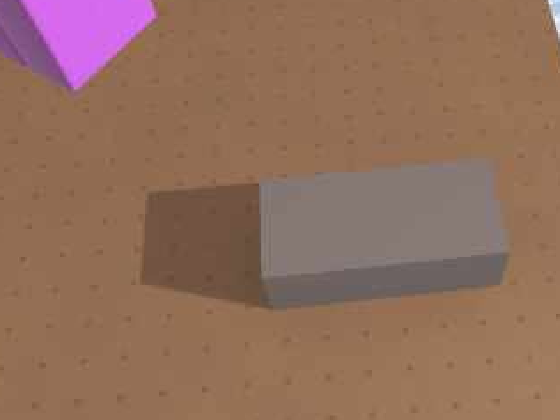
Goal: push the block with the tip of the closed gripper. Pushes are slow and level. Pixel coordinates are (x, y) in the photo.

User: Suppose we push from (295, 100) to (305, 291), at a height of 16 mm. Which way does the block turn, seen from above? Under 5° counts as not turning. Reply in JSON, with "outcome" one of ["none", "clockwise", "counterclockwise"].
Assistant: {"outcome": "counterclockwise"}

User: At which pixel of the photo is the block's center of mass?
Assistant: (381, 233)
